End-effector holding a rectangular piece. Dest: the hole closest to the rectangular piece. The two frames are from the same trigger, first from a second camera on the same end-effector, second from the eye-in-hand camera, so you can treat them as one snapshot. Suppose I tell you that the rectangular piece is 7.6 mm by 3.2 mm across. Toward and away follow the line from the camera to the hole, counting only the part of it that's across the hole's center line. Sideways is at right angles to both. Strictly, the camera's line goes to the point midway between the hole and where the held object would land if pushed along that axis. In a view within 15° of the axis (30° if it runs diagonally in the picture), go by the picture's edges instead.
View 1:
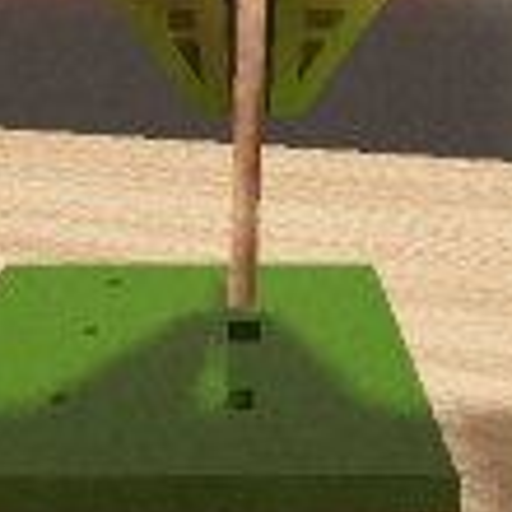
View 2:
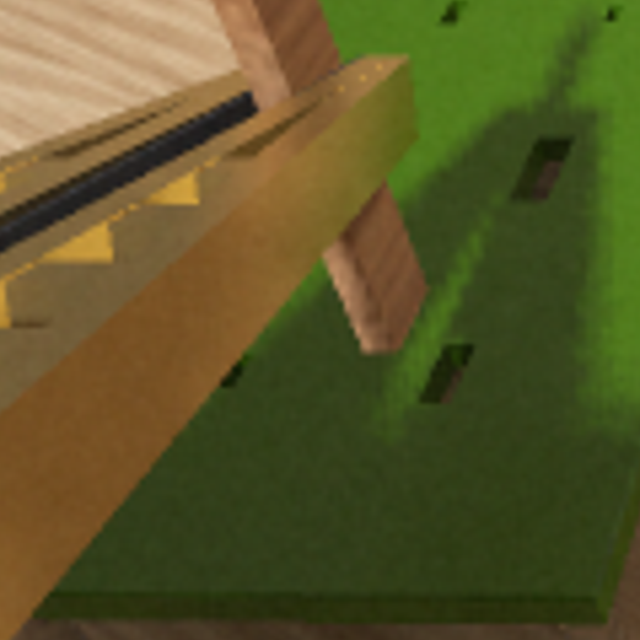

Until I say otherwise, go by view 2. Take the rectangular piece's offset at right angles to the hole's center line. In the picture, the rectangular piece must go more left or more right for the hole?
More right

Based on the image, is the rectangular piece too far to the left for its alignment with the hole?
Yes

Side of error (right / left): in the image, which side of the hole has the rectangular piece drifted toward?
Left

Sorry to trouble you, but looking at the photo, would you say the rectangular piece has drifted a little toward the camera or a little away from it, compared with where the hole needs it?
toward

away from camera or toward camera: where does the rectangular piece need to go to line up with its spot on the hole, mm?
away from camera, 3.1 mm

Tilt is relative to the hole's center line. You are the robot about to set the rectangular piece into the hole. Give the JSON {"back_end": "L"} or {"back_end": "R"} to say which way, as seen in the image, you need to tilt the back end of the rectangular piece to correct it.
{"back_end": "L"}

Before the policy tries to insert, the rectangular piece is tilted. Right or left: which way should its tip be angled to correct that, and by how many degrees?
Right, 2 degrees
